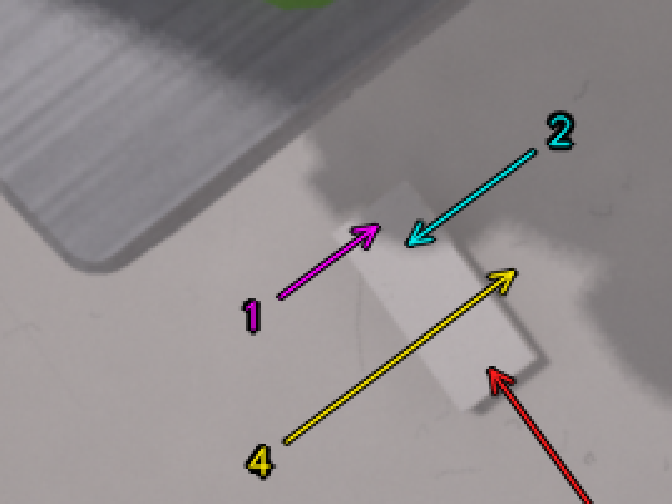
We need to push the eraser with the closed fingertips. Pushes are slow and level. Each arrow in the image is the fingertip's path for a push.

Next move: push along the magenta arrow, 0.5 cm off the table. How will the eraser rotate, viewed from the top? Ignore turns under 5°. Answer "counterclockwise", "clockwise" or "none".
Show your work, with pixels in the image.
The push goes from (280, 297) to (375, 227).
In the image, it goes mostly right.
The center of mass is at (437, 296).
The push's line passes above the center of mass.
Pushing right, above the center of mass, turns it clockwise.
Answer: clockwise
